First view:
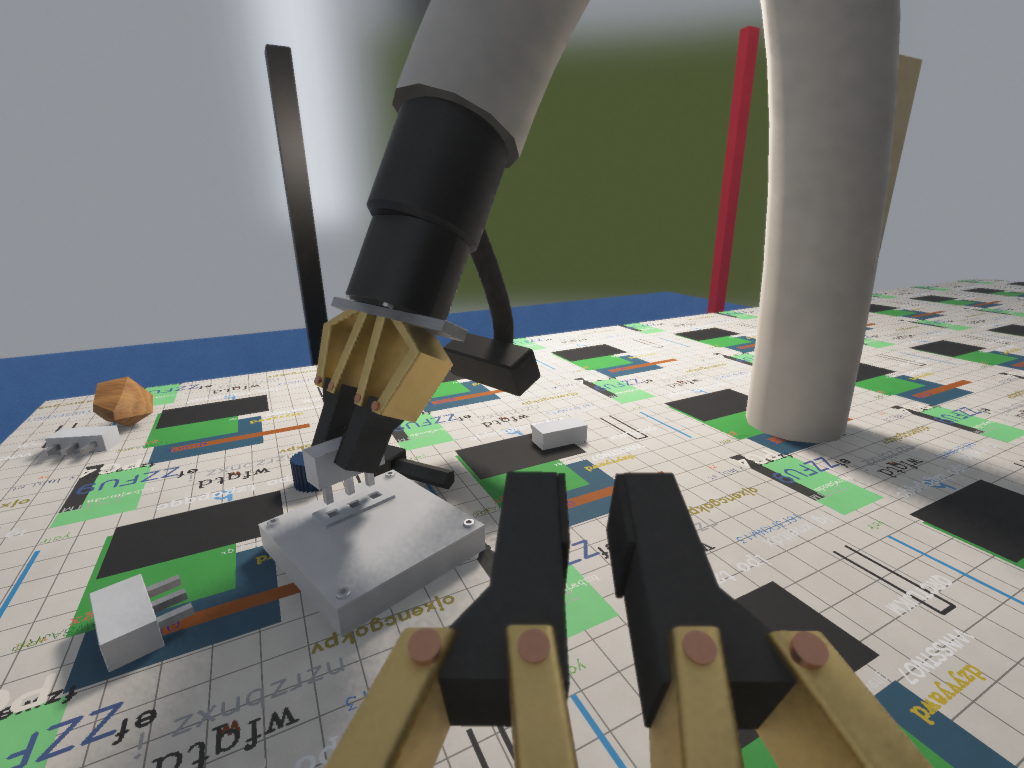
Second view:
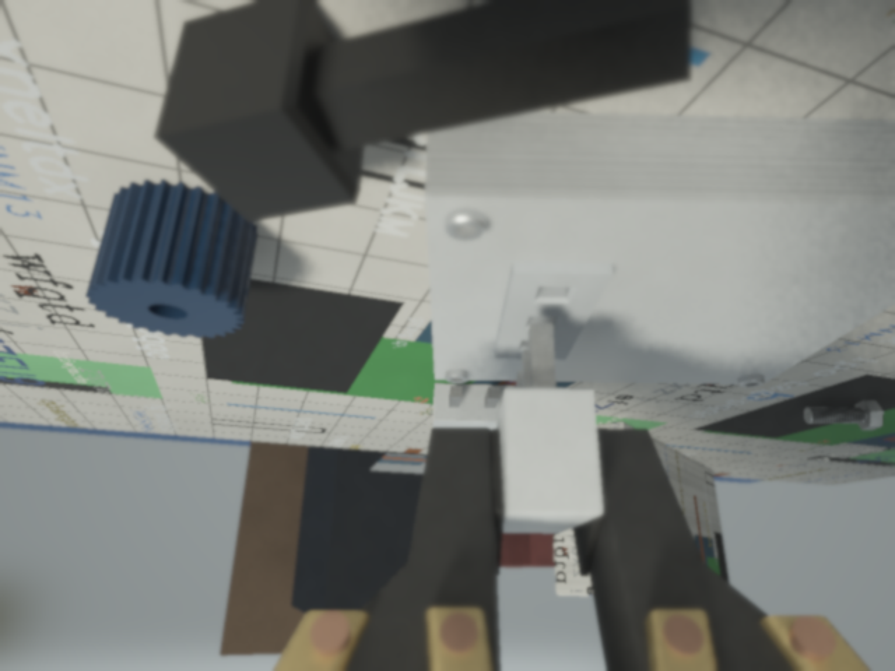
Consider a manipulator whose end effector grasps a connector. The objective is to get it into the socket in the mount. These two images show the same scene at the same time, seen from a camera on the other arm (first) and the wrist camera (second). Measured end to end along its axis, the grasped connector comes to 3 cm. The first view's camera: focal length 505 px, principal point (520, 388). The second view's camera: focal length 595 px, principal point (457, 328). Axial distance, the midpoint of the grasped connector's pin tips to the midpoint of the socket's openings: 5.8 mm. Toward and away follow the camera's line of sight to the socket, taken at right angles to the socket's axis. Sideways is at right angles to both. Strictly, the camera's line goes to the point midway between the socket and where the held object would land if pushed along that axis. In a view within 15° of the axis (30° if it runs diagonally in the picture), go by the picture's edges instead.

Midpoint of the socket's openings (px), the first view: (354, 503)
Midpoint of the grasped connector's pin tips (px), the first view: (350, 493)
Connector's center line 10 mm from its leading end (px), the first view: (348, 476)
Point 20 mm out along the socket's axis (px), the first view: (350, 470)
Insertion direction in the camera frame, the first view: [0.01, 0.94, 0.33]
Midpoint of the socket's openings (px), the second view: (543, 323)
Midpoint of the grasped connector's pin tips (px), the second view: (532, 353)
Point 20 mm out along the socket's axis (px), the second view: (548, 428)
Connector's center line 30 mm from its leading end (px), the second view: (539, 524)
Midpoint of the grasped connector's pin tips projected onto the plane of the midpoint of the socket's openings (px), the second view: (531, 324)
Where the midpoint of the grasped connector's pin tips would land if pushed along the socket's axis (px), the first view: (351, 502)
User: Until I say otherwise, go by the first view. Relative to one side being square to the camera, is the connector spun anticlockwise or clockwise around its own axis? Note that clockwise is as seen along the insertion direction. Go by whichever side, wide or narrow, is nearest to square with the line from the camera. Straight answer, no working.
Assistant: Anticlockwise
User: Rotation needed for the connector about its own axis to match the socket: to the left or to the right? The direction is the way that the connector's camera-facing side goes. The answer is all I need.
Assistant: Left
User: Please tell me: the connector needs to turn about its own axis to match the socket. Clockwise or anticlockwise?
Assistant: Clockwise
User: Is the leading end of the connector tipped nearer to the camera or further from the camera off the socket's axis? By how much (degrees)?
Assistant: 0.0 degrees
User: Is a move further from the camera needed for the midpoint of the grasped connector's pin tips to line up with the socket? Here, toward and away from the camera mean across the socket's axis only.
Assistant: No
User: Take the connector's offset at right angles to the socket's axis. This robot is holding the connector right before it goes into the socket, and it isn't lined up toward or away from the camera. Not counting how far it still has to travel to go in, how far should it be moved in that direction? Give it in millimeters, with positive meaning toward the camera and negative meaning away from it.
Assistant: +1.8 mm
